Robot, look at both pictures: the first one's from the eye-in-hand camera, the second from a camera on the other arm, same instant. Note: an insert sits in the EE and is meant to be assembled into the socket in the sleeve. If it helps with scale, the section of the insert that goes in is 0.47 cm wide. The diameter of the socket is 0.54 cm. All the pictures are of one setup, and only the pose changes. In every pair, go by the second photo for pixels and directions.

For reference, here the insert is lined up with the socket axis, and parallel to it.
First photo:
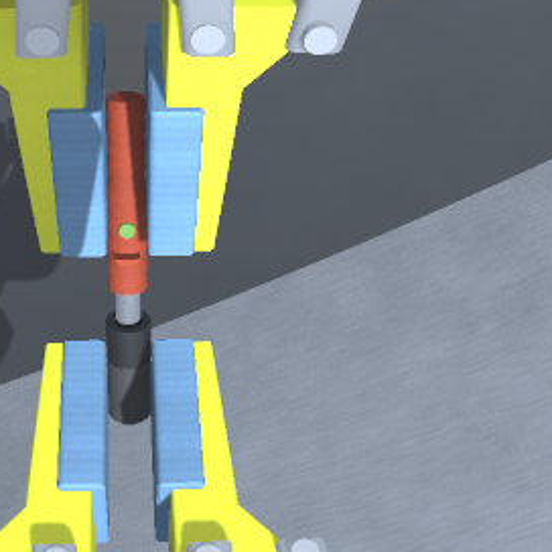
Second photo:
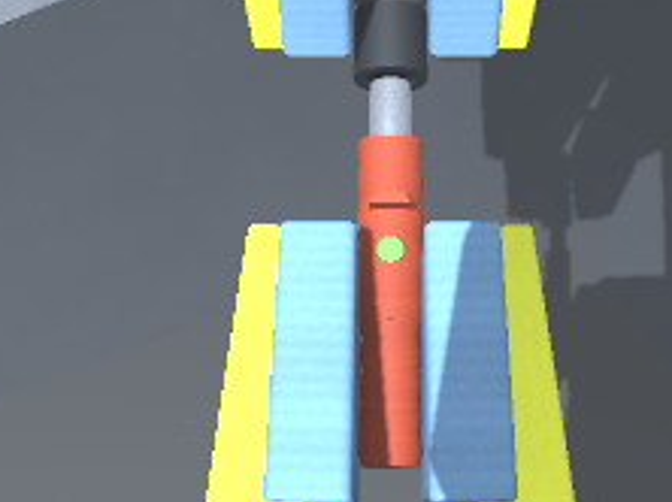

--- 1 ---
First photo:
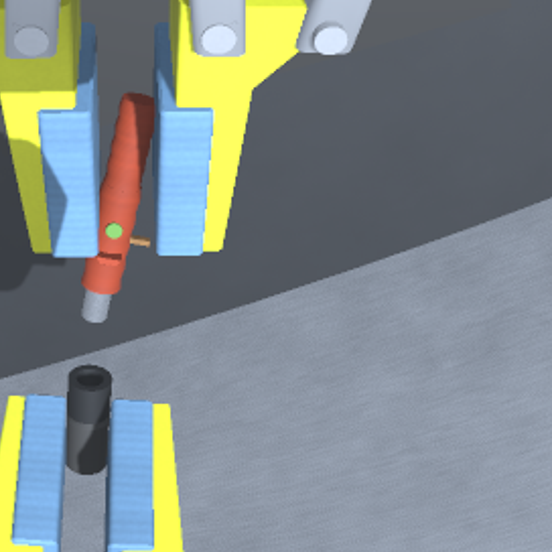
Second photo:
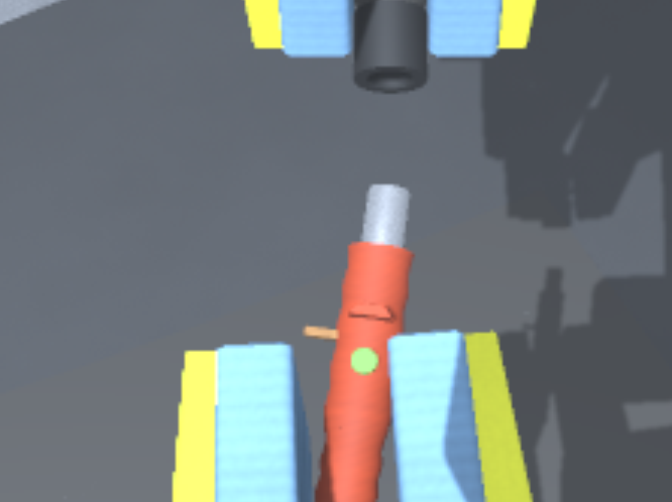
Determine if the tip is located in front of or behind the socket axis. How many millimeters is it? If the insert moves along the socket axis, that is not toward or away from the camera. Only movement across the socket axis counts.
3.1 mm behind
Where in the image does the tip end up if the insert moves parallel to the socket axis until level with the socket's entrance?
(389, 89)

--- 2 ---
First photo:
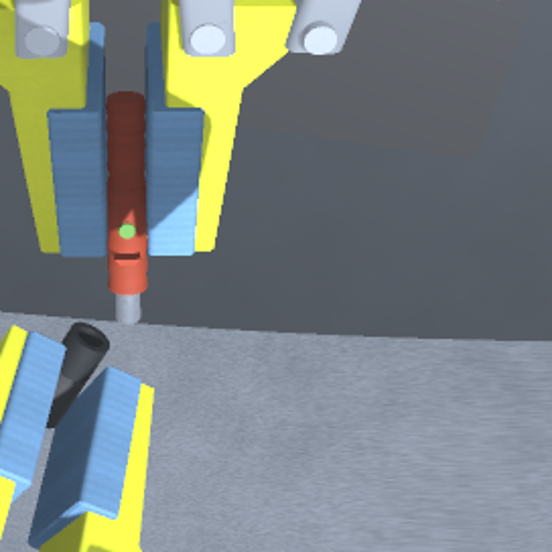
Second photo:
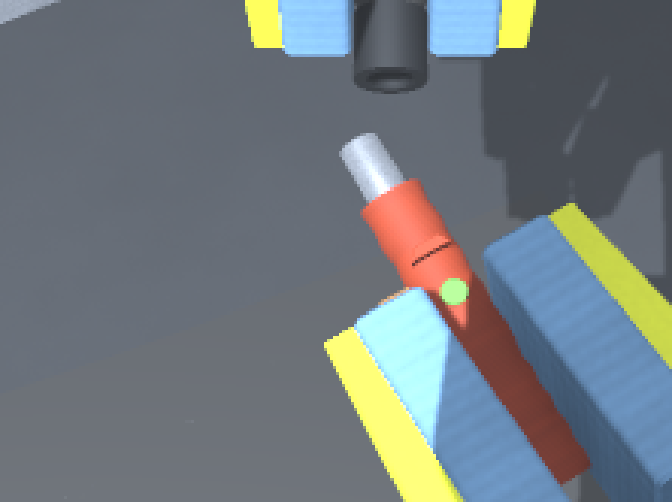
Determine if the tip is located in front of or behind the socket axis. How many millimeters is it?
1.7 mm in front
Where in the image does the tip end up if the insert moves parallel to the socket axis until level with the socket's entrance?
(358, 74)

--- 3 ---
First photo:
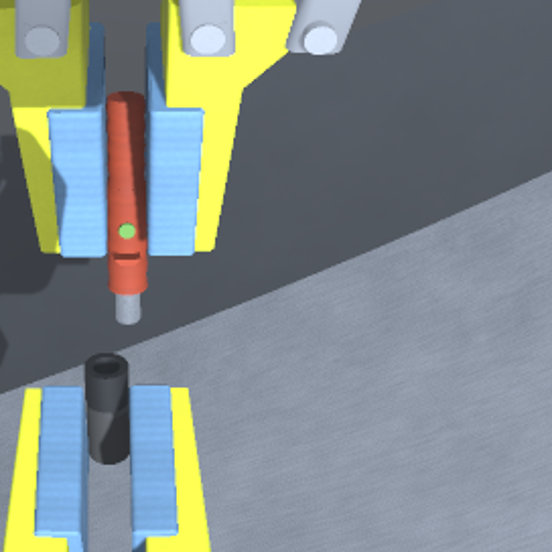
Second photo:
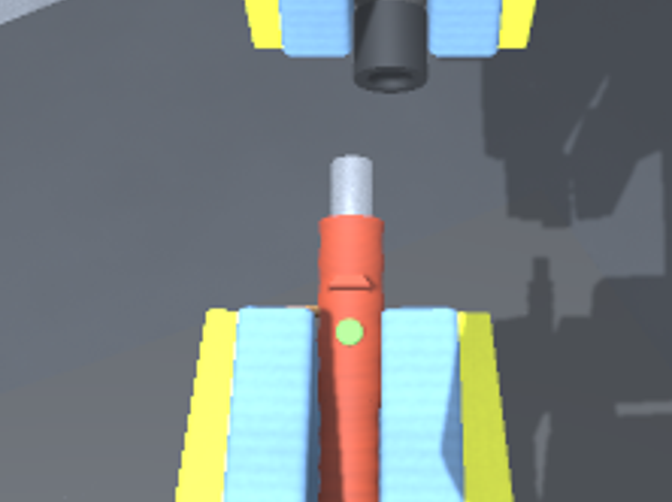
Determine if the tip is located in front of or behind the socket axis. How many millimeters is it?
3.0 mm behind
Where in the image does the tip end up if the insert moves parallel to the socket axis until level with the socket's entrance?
(353, 88)
